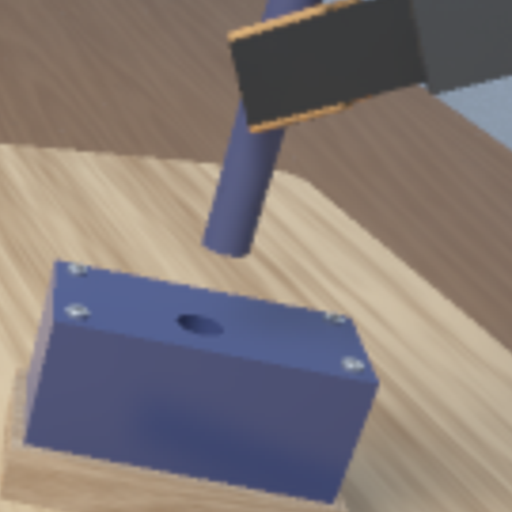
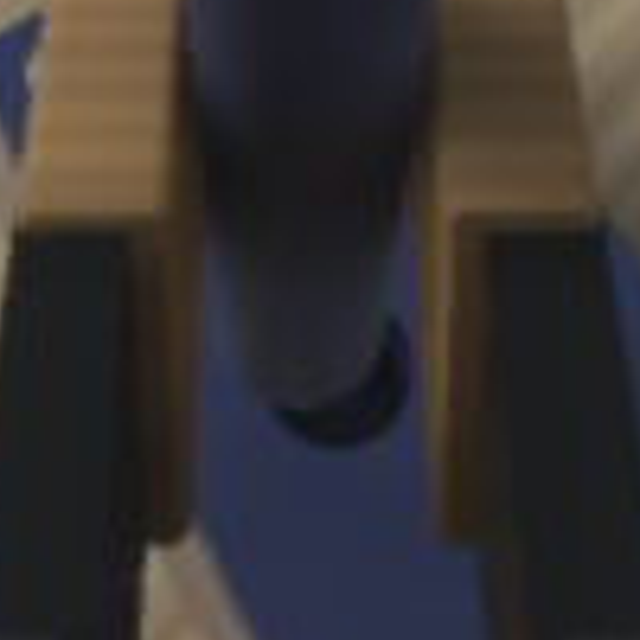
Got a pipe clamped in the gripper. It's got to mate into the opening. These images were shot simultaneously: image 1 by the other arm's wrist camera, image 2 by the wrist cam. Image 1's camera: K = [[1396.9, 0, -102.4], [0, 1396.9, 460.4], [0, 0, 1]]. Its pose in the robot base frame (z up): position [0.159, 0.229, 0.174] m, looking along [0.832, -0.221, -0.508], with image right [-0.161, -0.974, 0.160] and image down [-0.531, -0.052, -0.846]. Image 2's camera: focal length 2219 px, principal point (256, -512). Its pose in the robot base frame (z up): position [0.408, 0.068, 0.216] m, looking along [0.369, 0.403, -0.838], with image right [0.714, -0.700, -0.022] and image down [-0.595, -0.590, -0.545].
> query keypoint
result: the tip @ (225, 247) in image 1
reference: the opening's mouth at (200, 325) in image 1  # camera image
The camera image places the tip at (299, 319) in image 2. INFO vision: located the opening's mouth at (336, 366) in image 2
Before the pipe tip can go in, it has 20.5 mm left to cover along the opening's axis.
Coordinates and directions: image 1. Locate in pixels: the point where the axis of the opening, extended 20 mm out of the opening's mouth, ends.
(224, 245)
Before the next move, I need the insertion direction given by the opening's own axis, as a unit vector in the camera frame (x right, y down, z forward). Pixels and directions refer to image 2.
[0.02, 0.55, 0.84]
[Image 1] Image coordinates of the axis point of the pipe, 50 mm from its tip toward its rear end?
(289, 20)
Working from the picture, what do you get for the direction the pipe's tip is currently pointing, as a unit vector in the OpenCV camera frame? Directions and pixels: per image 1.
[-0.15, 0.86, 0.49]
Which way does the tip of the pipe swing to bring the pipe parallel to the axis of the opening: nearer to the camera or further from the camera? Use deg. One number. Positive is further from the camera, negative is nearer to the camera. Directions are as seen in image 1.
1
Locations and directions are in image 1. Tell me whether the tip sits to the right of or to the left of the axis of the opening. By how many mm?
Right, 0.4 mm
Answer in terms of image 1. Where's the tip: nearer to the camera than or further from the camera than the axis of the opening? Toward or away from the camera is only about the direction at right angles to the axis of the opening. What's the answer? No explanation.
Nearer
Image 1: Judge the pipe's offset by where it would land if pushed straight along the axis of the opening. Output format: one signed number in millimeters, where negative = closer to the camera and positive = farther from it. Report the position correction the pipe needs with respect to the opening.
2.9
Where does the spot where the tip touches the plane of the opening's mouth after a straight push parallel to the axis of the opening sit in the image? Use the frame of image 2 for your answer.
(300, 385)
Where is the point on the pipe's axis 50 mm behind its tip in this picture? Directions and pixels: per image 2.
(308, 38)
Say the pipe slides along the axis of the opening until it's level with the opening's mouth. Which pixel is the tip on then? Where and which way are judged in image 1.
(200, 330)
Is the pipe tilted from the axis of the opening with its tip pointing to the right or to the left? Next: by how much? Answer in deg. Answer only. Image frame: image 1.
Right, 1 degree
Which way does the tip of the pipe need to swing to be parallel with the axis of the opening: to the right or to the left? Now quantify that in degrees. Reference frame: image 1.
Left, 1 degree
